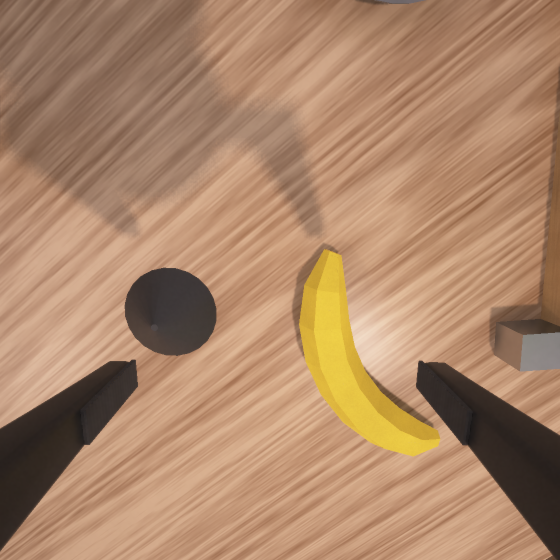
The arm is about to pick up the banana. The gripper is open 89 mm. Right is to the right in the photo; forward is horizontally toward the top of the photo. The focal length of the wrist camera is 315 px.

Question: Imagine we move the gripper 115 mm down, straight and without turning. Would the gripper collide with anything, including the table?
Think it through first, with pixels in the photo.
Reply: Path of the gripper's tip: (277, 373) to (277, 290)
Height above the table: 89 mm to -26 mm
After 76 mm, a finger hits the plastic cone at (182, 313).
Answer: Yes.
